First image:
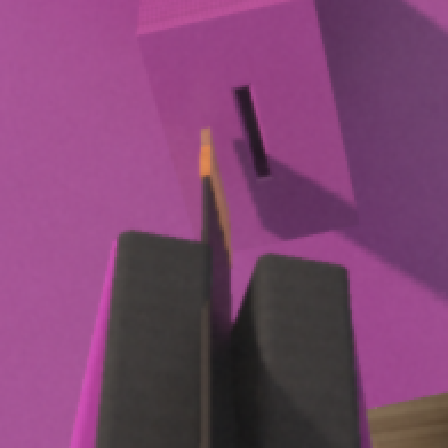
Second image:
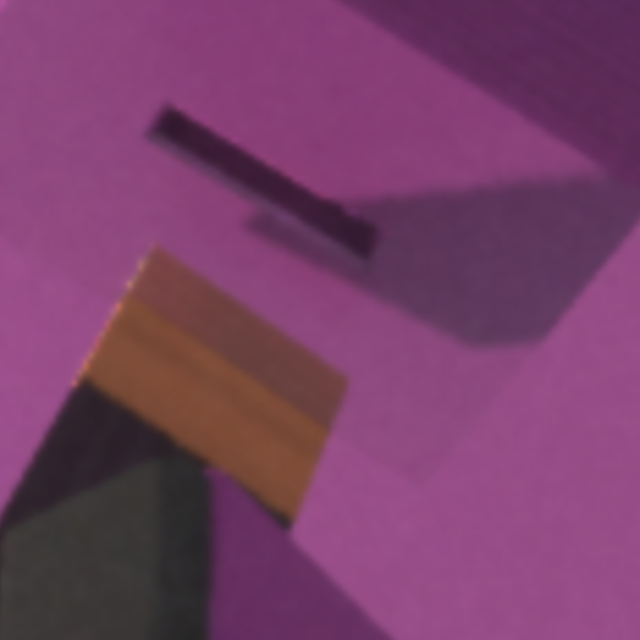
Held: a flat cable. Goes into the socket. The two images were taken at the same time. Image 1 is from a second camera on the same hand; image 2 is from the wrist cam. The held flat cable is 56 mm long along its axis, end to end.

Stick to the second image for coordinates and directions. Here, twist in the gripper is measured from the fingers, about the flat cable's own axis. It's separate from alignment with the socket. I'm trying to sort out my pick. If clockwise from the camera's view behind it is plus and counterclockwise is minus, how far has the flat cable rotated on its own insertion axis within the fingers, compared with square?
-24°
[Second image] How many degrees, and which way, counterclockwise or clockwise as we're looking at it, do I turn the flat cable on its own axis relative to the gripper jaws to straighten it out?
24 degrees clockwise
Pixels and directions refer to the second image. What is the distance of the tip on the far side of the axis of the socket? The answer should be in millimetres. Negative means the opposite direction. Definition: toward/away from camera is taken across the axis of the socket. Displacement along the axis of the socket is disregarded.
4.4
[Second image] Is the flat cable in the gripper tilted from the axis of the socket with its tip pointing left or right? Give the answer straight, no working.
right
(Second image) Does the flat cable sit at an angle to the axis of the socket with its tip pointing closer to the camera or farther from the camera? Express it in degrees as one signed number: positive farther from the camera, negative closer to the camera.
2
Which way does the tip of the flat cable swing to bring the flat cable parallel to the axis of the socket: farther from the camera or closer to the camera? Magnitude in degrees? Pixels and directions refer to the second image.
closer, 2°
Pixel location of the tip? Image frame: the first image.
(215, 173)
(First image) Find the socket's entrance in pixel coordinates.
(253, 134)
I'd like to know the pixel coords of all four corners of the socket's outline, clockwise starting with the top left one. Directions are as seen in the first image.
(234, 90), (249, 87), (271, 177), (257, 180)
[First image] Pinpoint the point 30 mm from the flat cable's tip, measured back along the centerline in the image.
(219, 361)
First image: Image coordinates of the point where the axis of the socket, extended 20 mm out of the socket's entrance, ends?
(267, 256)
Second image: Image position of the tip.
(247, 318)
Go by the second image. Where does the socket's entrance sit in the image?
(268, 187)
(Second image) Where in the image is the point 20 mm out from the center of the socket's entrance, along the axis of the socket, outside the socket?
(173, 494)
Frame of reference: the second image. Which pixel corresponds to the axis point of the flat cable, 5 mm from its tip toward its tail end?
(217, 384)
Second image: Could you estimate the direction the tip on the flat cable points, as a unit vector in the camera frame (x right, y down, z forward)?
[0.22, -0.49, 0.84]
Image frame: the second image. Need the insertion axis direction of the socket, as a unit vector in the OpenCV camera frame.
[0.16, -0.54, 0.83]
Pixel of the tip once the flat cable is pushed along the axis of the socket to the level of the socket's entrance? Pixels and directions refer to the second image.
(256, 290)
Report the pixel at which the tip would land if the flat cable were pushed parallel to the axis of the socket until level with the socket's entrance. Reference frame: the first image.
(215, 162)
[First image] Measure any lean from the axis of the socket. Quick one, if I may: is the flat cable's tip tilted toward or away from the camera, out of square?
Away
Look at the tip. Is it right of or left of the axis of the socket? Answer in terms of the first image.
left
